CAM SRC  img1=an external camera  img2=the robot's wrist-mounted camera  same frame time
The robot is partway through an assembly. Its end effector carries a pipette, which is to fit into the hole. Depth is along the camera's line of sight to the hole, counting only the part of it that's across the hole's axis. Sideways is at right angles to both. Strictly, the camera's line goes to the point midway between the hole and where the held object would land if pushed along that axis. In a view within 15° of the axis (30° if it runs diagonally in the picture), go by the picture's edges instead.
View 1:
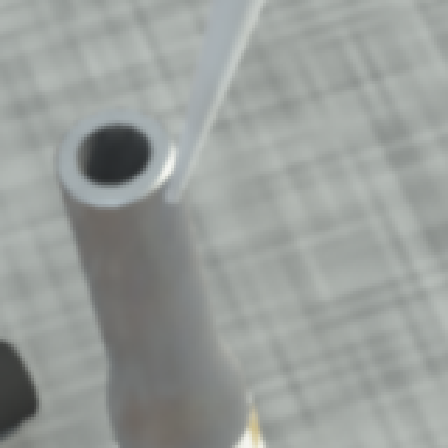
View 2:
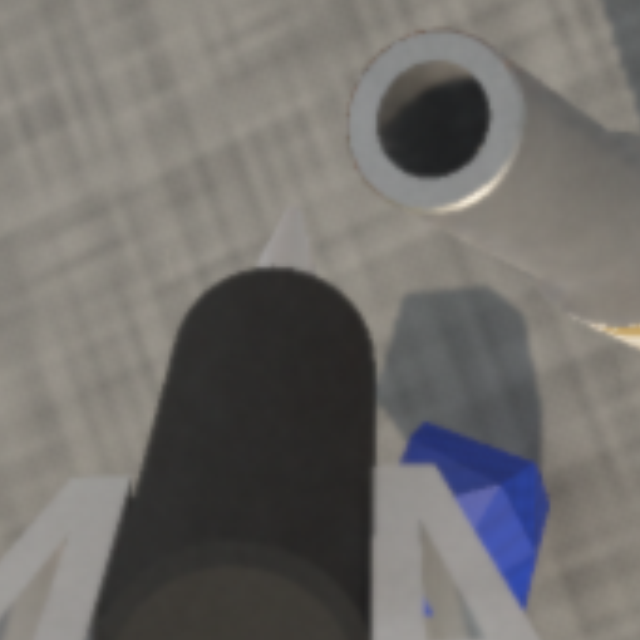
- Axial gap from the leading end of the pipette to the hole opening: 4.0 mm
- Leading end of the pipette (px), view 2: (293, 216)
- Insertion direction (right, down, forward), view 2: [0.32, 0.22, 0.92]
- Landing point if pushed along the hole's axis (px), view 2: (309, 223)
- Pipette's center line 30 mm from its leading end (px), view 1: (231, 17)

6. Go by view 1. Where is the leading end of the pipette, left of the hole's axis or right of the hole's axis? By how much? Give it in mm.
Right, 6.1 mm

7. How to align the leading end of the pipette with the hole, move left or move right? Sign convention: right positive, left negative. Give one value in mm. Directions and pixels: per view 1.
-6.1
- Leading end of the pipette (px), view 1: (171, 199)
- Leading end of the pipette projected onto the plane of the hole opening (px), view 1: (176, 217)

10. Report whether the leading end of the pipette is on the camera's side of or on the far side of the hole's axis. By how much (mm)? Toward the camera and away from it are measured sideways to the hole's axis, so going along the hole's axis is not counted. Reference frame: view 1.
Camera's side, 13.1 mm

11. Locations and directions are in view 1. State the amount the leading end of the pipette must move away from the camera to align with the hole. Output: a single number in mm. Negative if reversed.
13.1
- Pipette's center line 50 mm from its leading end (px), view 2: (271, 381)
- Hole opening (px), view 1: (113, 154)
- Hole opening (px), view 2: (432, 119)

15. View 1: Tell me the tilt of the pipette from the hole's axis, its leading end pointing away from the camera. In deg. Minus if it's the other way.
-15
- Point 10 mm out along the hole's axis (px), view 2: (395, 96)
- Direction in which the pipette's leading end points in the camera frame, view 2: [-0.03, -0.17, 0.99]
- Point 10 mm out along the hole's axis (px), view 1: (102, 110)

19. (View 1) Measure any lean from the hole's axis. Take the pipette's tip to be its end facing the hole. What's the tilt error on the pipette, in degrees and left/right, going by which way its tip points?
27° left

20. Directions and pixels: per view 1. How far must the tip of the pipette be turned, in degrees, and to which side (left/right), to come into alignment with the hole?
27 degrees, right
